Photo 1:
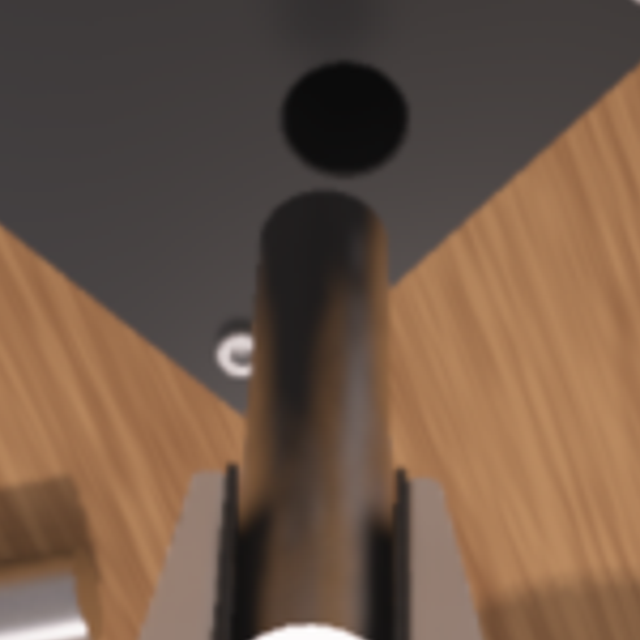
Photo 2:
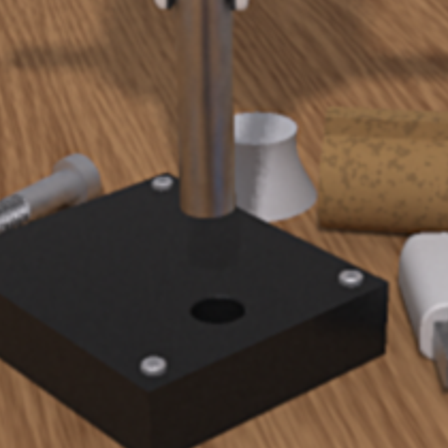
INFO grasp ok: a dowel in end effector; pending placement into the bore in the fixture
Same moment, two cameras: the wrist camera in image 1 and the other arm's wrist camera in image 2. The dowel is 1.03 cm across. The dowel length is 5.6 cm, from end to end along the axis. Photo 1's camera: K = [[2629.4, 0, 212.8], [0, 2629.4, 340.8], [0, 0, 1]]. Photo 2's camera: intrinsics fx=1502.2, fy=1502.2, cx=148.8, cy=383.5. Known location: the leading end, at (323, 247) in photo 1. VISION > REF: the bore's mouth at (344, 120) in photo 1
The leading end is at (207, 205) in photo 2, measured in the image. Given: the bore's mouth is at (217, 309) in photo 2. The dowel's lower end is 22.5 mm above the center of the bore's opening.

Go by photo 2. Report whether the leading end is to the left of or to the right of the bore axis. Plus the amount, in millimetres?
Left, 1 mm
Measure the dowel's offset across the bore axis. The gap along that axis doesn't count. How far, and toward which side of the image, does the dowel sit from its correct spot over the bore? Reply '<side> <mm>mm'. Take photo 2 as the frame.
left 1mm
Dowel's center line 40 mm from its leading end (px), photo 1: (314, 539)
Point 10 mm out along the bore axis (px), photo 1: (343, 173)
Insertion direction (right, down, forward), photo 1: [0.05, -0.51, 0.86]
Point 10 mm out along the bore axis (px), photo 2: (216, 264)
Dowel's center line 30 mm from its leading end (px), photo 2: (204, 53)
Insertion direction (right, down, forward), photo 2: [0.04, 0.84, 0.54]
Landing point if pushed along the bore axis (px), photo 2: (210, 309)
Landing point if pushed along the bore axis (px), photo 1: (327, 121)
